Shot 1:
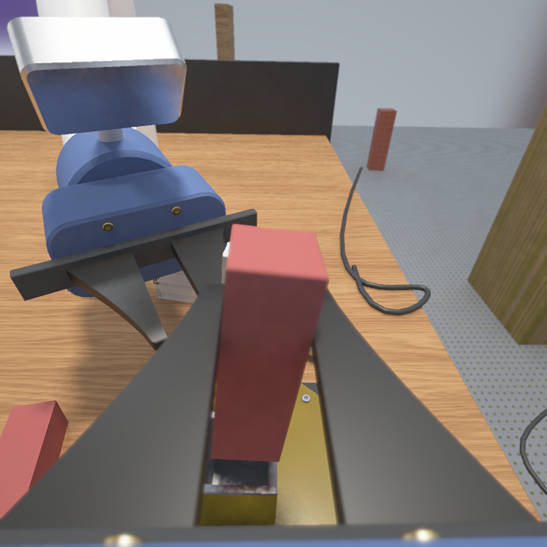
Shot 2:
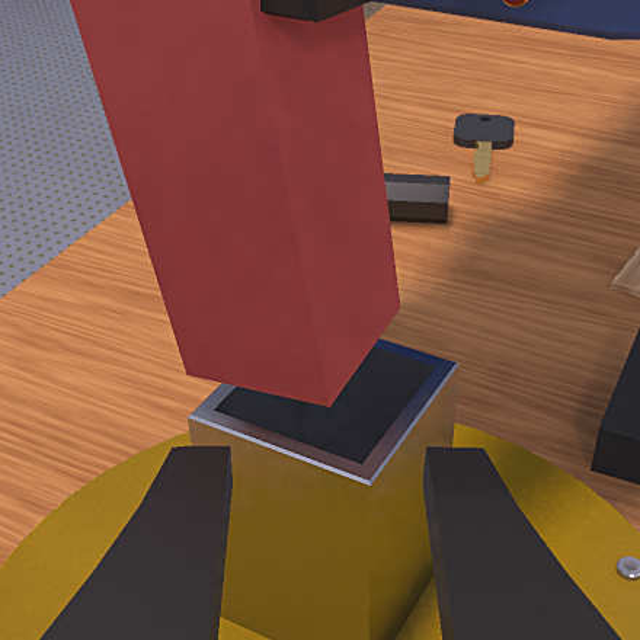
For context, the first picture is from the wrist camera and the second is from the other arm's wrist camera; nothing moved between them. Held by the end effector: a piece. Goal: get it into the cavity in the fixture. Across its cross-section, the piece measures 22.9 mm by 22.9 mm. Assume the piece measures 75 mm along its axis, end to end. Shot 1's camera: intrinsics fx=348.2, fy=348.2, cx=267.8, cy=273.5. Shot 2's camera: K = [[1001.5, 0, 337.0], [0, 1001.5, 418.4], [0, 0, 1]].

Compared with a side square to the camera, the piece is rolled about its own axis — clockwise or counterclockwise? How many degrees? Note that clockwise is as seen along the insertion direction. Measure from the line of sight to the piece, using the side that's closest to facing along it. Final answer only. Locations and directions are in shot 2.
36 degrees clockwise
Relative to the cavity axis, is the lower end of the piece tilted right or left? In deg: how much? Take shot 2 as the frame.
7 degrees right
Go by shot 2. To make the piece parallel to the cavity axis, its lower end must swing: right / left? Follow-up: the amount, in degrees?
7 degrees left
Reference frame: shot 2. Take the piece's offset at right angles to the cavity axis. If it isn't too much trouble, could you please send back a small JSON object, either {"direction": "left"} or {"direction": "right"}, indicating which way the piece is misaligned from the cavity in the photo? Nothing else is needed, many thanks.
{"direction": "left"}
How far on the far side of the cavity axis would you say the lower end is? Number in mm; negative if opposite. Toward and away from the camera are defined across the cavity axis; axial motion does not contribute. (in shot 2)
-0.5
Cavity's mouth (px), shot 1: [236, 449]
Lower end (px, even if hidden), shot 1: [246, 429]
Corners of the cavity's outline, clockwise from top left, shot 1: [208, 417], [270, 418], [269, 485], [197, 484]
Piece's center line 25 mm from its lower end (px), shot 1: [253, 383]
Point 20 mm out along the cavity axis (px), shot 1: [234, 418]
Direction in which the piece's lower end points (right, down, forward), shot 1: [-0.13, 0.83, 0.53]
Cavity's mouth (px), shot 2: [327, 387]
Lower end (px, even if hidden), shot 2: [296, 343]
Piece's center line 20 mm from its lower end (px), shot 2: [270, 222]
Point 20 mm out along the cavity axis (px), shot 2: [324, 274]
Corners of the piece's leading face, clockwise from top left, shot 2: [268, 289], [396, 311], [328, 406], [192, 376]
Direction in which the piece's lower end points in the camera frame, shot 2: [0.14, 0.74, 0.65]
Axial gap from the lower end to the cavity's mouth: 8.8 mm
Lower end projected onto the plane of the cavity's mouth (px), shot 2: [298, 390]
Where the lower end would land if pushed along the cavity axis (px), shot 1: [246, 442]
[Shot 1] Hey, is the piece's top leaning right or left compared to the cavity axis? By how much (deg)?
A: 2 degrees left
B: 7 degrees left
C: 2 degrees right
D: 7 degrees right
D
